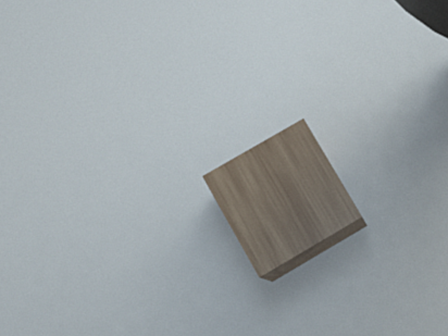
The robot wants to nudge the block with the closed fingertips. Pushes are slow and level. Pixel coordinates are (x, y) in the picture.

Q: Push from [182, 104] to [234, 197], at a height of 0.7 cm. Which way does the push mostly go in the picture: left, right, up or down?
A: down

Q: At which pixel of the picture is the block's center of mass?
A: [287, 201]

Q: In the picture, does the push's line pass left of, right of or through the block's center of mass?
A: Left of it

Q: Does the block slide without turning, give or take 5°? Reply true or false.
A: false
